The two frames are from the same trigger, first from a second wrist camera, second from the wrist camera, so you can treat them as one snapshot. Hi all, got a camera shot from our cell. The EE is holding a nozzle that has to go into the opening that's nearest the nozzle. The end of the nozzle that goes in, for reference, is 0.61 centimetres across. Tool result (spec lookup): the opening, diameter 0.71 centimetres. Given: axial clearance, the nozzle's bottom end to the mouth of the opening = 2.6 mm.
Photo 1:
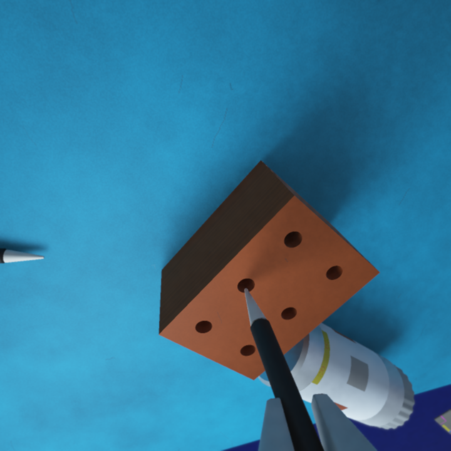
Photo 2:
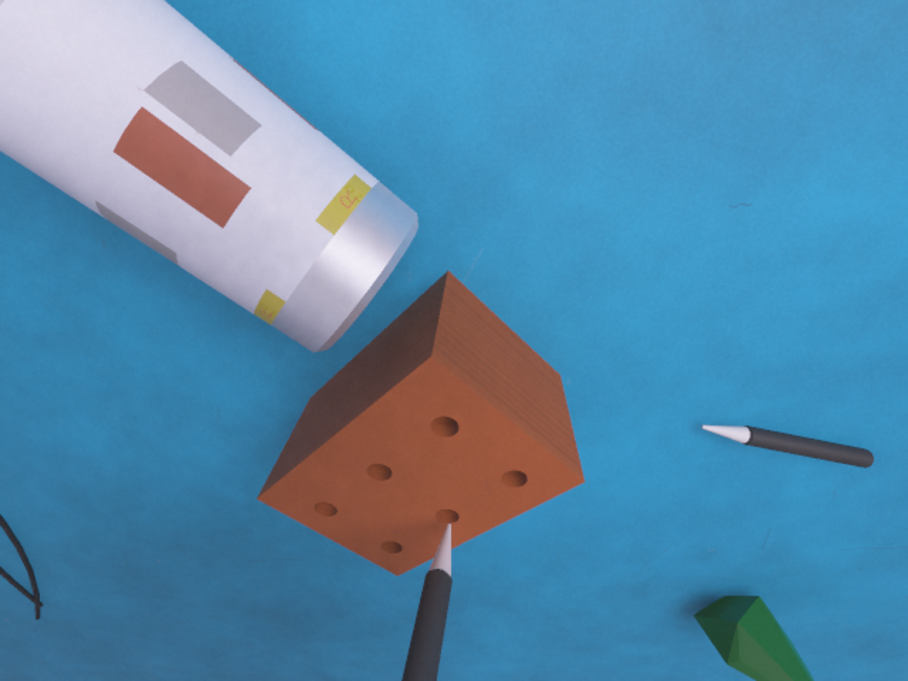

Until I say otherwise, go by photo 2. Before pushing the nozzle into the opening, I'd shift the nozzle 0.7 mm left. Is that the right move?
Not yet. Tilt the nozzle's back end 5.0 degrees right and 8.6 degrees to the far side, pivoting on its tip. Then make that move, and push it straight in.
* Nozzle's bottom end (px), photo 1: [245, 289]
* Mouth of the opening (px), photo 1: [246, 285]
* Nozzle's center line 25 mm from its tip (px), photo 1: [268, 346]
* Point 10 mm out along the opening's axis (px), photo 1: [251, 302]
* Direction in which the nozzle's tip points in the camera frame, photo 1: [-0.24, -0.57, 0.78]
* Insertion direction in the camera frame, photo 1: [-0.16, -0.45, 0.88]
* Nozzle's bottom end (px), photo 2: [449, 525]
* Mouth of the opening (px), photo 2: [447, 516]
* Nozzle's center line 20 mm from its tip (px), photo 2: [436, 590]
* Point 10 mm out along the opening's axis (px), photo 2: [444, 549]
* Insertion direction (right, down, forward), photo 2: [0.07, -0.55, 0.83]
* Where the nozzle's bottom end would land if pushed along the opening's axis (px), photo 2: [449, 517]
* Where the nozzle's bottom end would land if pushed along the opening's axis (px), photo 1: [244, 285]
